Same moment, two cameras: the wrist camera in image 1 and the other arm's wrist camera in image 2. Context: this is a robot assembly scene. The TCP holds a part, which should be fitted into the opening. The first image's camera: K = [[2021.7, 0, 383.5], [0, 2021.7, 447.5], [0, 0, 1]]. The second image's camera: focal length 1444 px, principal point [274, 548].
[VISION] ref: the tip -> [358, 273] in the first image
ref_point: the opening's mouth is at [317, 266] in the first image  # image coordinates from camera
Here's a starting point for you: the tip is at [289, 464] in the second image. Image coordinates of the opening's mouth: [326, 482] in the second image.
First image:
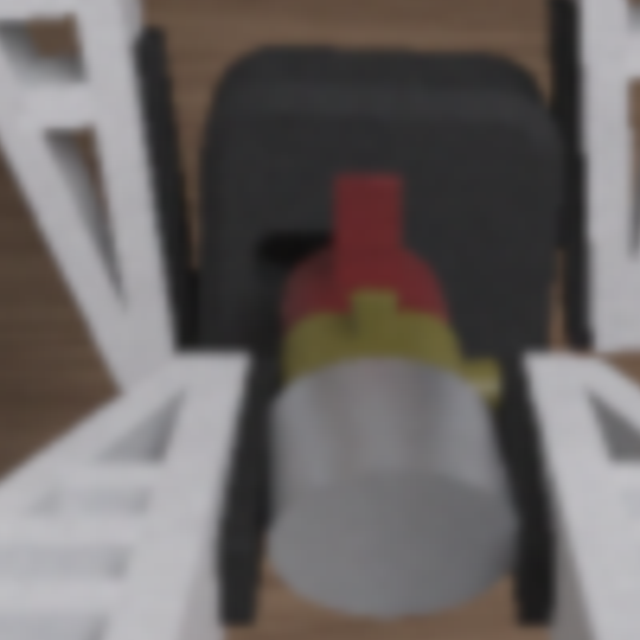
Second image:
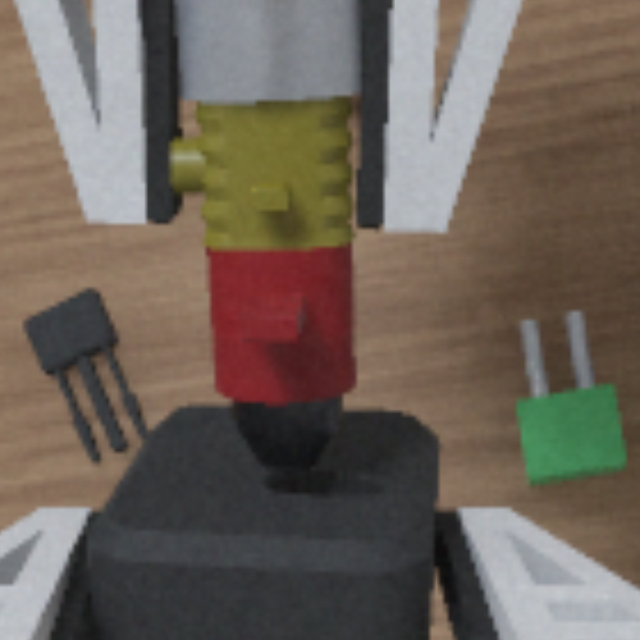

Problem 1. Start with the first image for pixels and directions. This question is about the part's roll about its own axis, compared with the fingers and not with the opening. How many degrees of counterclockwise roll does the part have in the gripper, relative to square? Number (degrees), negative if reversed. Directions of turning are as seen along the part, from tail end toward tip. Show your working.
Across its tip, its midline runs from [328, 273] to [388, 272]
Square in the fingers, that would run from [328, 273] to [388, 272]
So it's rolled about 0°
So: 0
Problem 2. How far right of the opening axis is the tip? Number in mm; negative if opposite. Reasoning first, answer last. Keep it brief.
Tip at [358, 273], opening at [317, 266]
Gap along the axis ≈ 1.6 mm
Pushed straight in, it lands at [358, 266]
Its miss has a component of 41.0 px right
Scale that way ≈ 12.48 px/mm
Offset = 41.0 / 12.48 = 3.3 mm
So: 3.3
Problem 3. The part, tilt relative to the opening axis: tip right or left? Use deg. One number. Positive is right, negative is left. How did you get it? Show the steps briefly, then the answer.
Tip at [358, 273]
30 mm back along its center line: [378, 418]
If it were straight, that would be at [358, 416]
The difference has a component of 19.4 px right
At about 15.19 px/mm, that's 19.4 / 15.19 = 1.3 mm
Its tail end leans asin(1.3 / 30) = 2° that way, so its tip points left
So: -2
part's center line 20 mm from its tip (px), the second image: [278, 235]
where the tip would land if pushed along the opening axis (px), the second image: [289, 481]
